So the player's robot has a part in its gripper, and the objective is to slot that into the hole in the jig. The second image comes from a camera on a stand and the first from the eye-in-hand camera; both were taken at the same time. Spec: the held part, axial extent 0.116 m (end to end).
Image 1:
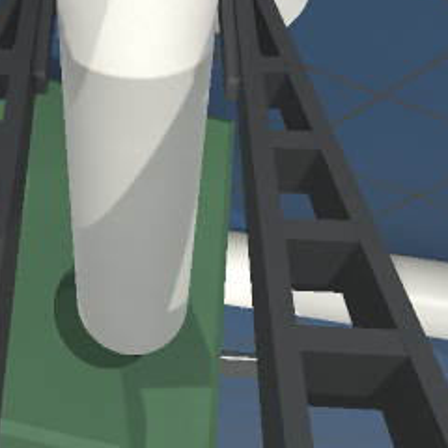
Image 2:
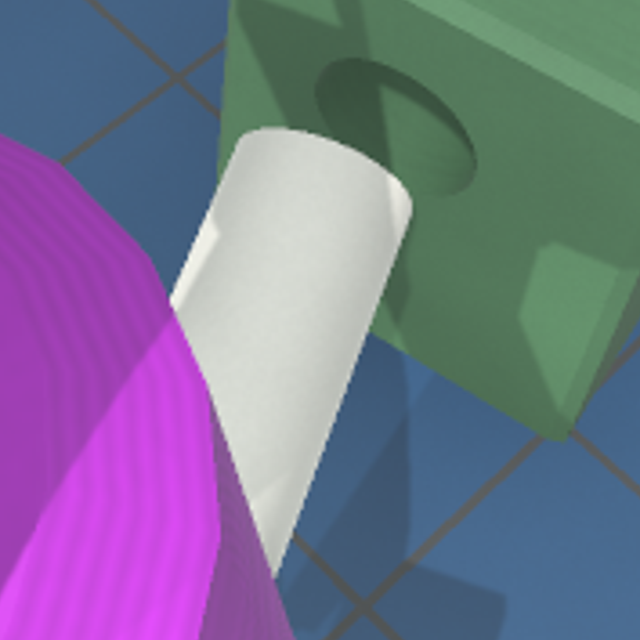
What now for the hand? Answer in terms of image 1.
Tilt the part's rear end 11° right and 10° down in the image, pivoting on its leading end. Shift the part 2.9 mm left. Then slide it straight in.
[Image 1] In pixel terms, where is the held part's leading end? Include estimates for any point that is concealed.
(131, 297)
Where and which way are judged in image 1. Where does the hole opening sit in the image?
(106, 309)
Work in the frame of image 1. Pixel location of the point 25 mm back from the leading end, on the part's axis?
(133, 229)
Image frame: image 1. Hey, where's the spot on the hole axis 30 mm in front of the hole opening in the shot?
(138, 263)
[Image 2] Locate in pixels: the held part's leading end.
(323, 179)
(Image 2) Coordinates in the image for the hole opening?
(394, 128)
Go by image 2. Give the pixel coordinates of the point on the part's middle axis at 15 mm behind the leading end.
(276, 297)
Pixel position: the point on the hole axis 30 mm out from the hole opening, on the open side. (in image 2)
(250, 318)
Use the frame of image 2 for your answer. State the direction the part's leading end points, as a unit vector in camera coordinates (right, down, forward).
[0.38, -0.81, 0.45]
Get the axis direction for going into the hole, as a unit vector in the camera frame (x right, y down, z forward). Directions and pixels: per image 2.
[0.57, -0.64, 0.51]
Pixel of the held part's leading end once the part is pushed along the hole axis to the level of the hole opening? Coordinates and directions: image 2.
(372, 116)
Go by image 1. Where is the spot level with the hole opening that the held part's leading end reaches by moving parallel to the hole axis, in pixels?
(121, 312)
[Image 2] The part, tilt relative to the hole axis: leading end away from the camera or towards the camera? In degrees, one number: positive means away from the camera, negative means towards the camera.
-5
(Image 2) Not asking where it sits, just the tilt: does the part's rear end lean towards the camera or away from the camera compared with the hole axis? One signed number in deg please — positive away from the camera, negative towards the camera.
5
